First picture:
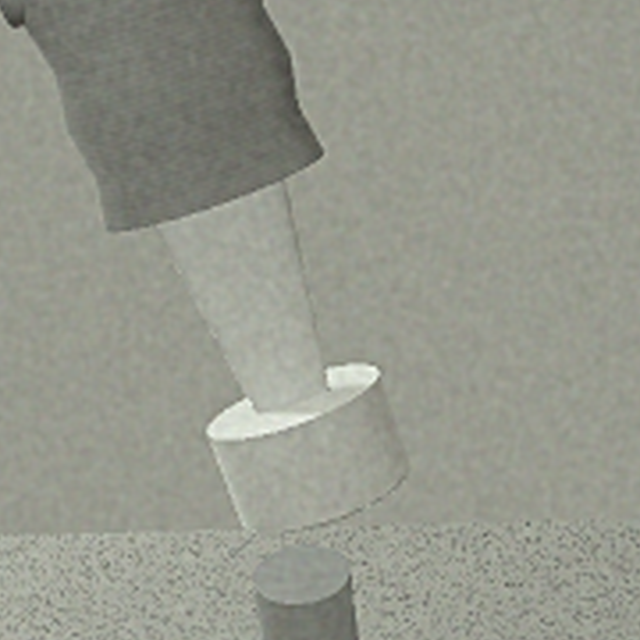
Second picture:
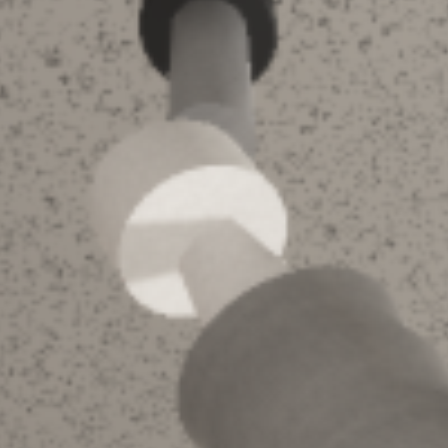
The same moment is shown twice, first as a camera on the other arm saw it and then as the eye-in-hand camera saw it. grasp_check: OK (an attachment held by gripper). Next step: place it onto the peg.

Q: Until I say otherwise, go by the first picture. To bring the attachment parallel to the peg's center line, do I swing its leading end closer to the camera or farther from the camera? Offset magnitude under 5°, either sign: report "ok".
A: farther

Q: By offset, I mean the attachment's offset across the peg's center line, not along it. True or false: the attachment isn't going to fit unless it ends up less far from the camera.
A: False
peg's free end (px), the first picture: [301, 573]
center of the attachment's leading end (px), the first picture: [327, 495]
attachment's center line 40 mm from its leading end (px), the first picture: [163, 51]
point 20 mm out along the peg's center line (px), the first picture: [276, 385]
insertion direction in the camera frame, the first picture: [0.06, 0.83, 0.55]
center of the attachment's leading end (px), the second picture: [170, 193]
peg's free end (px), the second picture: [211, 144]
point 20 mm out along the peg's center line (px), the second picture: [213, 244]
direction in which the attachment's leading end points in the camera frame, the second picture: [-0.52, -0.58, 0.63]
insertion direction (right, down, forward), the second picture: [-0.19, -0.58, 0.79]
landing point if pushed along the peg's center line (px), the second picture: [172, 148]
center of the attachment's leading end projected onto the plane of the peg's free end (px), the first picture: [338, 583]
